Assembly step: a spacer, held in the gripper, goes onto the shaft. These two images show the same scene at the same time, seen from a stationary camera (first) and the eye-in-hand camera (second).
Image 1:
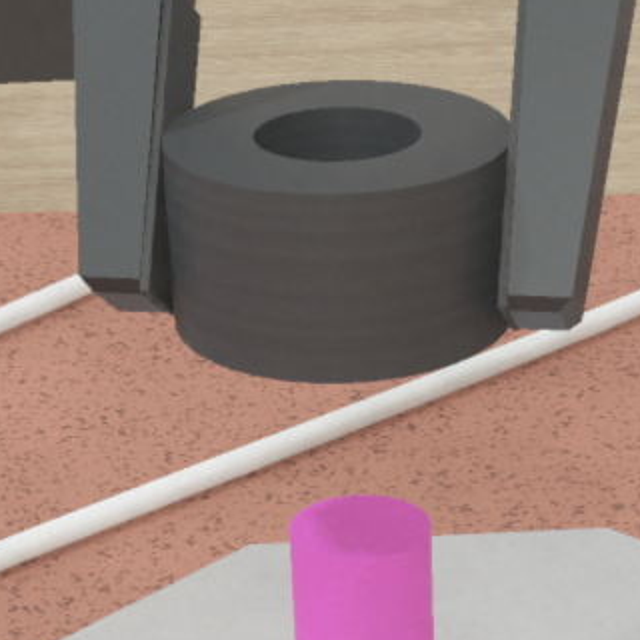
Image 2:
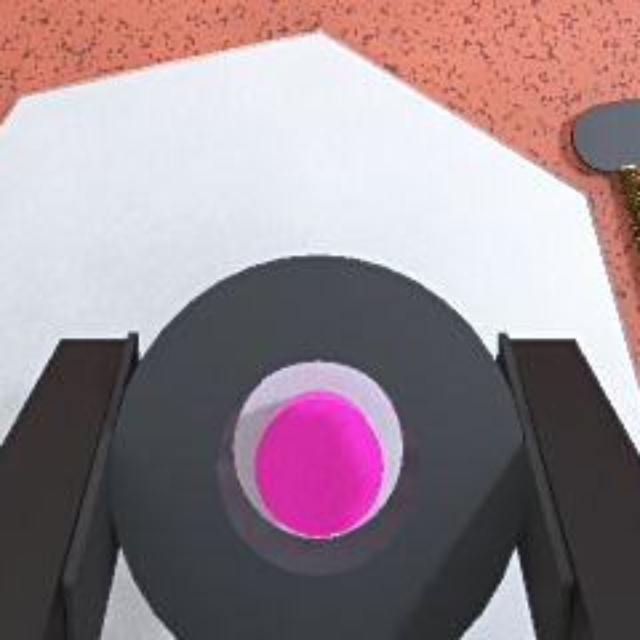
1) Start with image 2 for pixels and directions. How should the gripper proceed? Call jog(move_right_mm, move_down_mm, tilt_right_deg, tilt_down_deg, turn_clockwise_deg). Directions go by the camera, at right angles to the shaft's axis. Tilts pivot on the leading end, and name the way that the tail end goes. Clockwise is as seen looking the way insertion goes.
jog(0.1, 4.7, 0, 0, 0)
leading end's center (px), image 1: [344, 316]
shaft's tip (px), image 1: [360, 526]
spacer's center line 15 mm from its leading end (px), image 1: [339, 187]
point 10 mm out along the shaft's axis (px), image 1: [357, 449]
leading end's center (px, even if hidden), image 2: [318, 446]
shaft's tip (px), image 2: [318, 466]
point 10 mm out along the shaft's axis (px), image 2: [319, 474]
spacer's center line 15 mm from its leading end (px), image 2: [318, 460]
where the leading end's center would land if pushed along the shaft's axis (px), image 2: [318, 428]
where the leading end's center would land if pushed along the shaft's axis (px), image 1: [353, 544]
